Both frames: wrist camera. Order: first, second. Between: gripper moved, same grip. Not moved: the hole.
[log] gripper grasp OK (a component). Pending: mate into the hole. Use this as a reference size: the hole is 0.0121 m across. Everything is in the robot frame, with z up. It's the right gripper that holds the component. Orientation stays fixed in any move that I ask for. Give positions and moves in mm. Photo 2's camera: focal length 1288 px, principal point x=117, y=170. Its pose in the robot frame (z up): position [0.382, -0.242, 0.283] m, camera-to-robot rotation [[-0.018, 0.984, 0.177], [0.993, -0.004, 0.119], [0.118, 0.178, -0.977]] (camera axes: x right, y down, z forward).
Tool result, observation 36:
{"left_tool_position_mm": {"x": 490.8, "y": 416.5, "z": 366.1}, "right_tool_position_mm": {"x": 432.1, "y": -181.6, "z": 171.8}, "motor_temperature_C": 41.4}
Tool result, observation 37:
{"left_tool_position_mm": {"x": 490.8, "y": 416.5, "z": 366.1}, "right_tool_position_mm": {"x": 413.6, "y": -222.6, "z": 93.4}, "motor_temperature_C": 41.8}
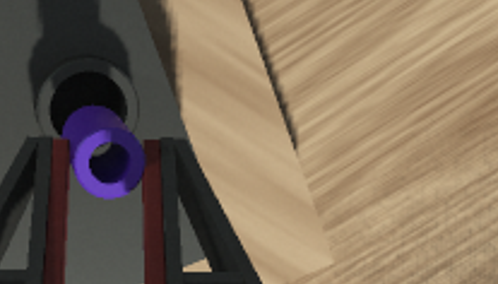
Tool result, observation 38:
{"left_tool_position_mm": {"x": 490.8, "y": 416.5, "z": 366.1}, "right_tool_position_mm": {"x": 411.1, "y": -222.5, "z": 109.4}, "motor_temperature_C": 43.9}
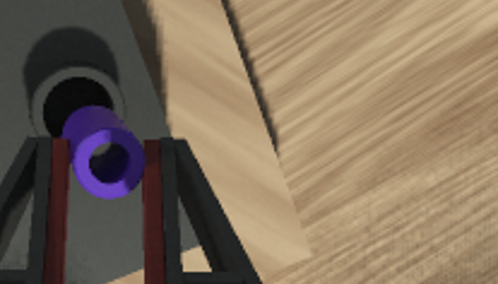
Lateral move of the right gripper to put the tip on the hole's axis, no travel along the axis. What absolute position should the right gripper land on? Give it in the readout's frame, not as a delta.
{"x": 410.8, "y": -222.5, "z": 109.4}
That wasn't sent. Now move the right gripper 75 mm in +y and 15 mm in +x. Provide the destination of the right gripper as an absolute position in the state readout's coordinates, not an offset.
{"x": 426.1, "y": -147.5, "z": 109.4}
